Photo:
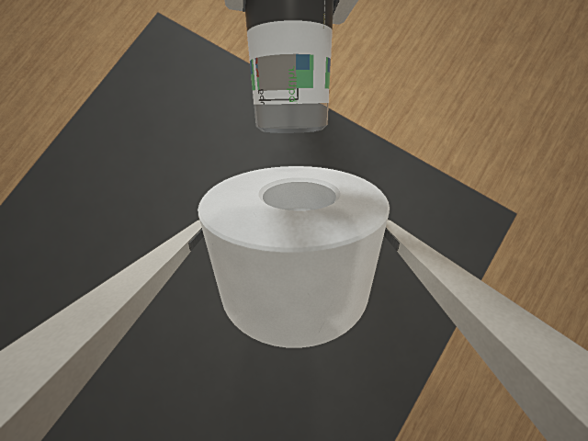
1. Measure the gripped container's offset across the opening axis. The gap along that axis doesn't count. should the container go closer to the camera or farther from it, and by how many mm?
closer to the camera, 4.8 mm
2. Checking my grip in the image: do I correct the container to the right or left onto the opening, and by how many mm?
Right, 3.6 mm
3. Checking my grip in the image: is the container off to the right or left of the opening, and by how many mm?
Left, 3.6 mm
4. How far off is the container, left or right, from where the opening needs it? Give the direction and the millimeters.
3.6 mm left
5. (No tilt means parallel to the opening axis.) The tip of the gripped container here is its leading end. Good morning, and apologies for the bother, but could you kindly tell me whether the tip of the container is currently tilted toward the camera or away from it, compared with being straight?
Toward
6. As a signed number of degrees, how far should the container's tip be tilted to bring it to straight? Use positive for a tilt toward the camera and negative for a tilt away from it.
-2°
